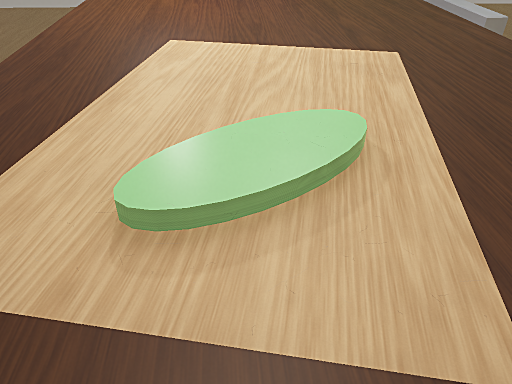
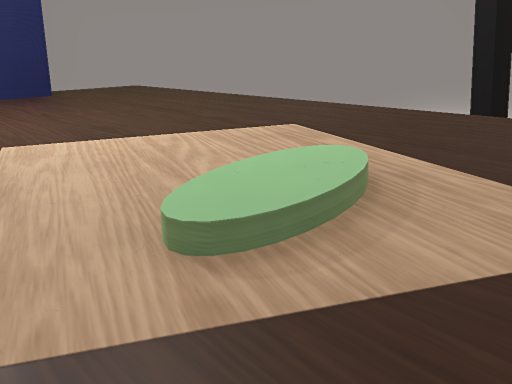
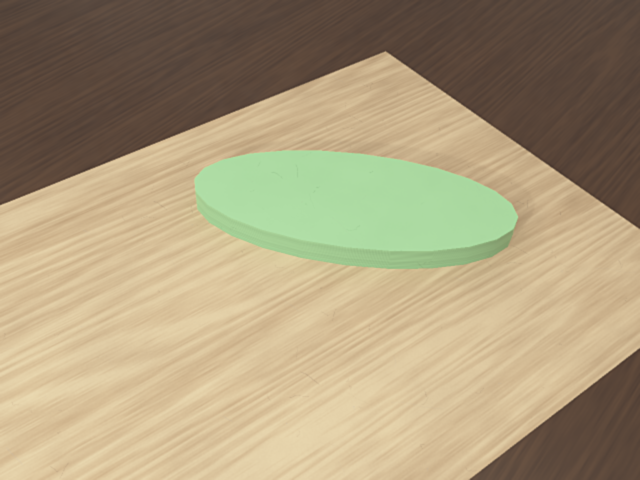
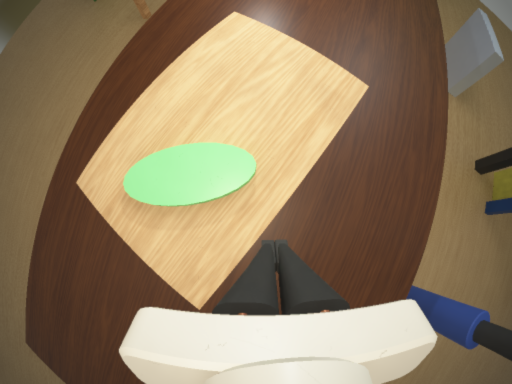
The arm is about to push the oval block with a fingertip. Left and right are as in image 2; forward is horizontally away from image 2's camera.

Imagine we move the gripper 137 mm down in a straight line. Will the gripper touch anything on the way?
No
